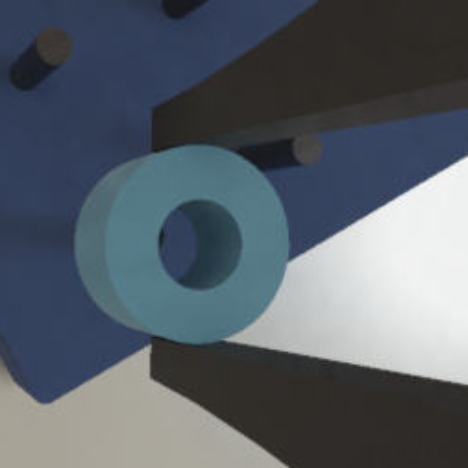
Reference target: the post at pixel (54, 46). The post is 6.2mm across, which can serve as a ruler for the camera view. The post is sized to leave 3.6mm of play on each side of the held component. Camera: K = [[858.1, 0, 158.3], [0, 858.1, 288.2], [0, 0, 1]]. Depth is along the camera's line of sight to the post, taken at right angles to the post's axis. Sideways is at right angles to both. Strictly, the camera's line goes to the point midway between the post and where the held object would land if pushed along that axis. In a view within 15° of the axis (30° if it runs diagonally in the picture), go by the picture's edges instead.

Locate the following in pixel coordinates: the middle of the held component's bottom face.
(159, 244)
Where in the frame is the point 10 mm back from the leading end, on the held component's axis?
(181, 244)
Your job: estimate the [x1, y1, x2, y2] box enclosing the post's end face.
[36, 27, 72, 64]
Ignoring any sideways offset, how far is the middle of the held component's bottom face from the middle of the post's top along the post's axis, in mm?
7.8 mm
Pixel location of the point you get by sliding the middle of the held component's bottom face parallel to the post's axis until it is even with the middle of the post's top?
(144, 244)
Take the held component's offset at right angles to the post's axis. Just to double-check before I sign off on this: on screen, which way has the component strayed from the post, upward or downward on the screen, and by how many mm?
Downward, 36.6 mm
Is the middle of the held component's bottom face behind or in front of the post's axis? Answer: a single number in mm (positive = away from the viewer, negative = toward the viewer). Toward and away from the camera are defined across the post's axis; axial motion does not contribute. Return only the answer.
2.5
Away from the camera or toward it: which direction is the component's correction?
Toward the camera.
